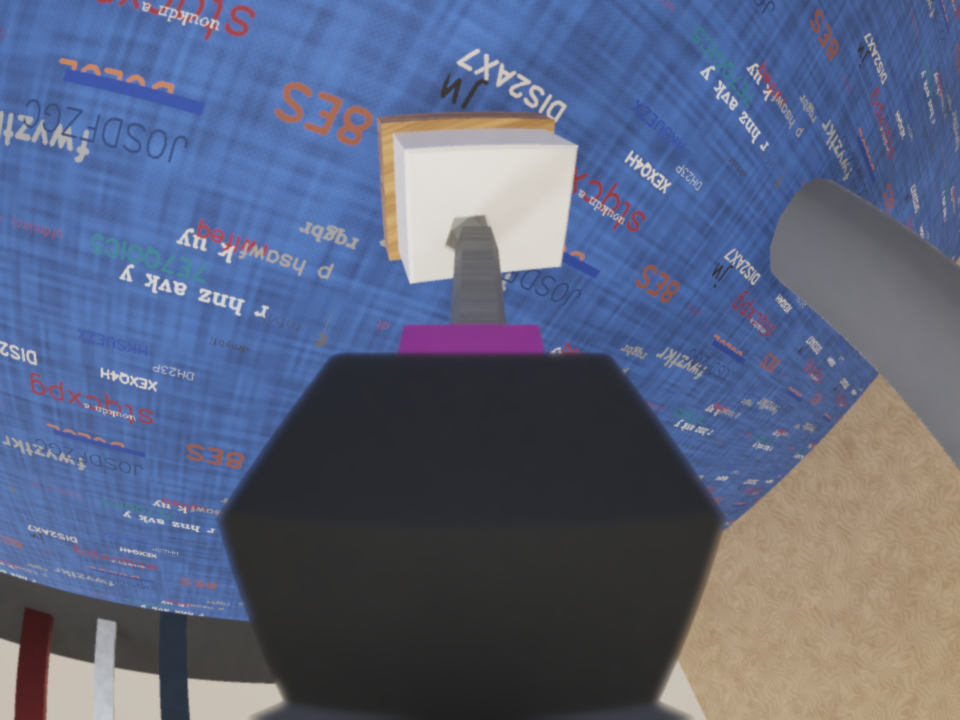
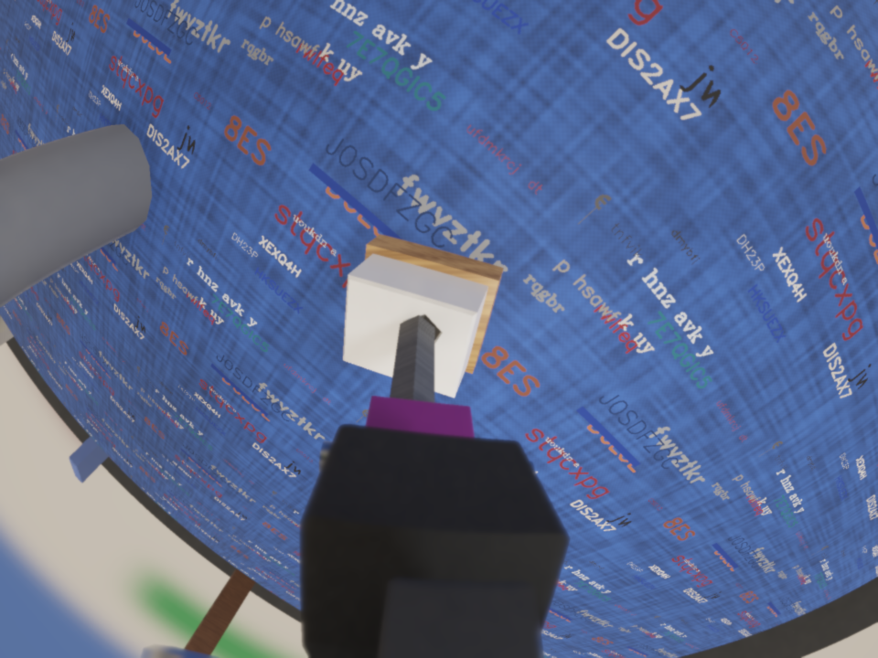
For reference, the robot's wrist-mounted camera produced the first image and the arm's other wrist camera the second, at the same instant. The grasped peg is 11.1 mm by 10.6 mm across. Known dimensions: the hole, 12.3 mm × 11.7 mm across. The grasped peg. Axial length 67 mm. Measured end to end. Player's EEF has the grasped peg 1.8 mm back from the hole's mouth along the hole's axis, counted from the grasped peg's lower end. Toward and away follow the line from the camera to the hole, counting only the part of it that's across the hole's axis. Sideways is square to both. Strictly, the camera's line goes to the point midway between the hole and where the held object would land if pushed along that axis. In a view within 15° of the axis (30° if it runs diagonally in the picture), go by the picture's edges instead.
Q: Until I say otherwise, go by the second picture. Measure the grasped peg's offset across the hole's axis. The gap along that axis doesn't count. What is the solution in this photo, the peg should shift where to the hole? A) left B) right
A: B
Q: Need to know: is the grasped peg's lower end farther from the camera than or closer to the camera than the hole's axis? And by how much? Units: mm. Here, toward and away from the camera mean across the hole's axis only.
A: 1 mm closer
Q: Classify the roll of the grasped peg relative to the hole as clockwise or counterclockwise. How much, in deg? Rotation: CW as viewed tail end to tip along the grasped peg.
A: 2.0° counterclockwise
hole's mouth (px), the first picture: [470, 236]
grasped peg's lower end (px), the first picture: [476, 243]
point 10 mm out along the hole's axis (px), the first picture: [482, 253]
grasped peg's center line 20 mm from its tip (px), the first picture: [477, 286]
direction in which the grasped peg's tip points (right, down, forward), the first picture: [0.00, -0.69, 0.73]
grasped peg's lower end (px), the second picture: [416, 330]
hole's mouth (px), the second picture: [421, 331]
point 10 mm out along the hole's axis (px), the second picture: [411, 348]
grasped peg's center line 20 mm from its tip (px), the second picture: [413, 368]
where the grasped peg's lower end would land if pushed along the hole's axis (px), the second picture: [418, 327]
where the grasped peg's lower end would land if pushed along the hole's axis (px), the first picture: [474, 240]
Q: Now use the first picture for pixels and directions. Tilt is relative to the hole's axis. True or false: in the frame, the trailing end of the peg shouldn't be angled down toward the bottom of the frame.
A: True
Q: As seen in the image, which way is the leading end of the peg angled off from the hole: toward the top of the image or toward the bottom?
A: top
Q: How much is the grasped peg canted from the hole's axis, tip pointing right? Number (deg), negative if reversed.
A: 16.1
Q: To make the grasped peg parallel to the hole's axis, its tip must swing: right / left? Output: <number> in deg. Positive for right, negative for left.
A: -16.1
